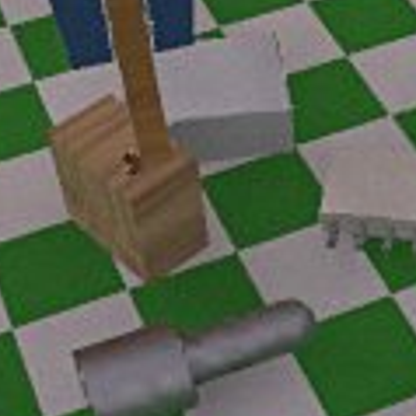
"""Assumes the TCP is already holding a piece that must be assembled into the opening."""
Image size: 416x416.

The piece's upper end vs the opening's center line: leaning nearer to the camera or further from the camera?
Further
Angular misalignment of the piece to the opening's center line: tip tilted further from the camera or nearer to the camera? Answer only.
Nearer
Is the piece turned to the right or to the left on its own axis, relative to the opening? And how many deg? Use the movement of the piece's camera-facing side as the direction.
Hard to tell from this view: probably between 61.0 deg left and 21.0 deg left. I'd look again from closer, or from another side.
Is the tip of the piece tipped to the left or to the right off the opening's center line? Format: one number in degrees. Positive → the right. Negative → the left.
1.6
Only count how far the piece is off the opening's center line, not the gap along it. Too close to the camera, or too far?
Too close.
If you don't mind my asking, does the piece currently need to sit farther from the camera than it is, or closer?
farther
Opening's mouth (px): [133, 160]
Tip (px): [154, 155]
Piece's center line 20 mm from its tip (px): [141, 91]
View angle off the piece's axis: 50.9 deg
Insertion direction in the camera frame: [0.02, 0.63, 0.77]
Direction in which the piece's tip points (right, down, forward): [0.07, 0.67, 0.74]
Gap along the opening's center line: 9.2 mm
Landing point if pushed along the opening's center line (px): [159, 180]
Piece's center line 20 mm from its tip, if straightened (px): [144, 94]
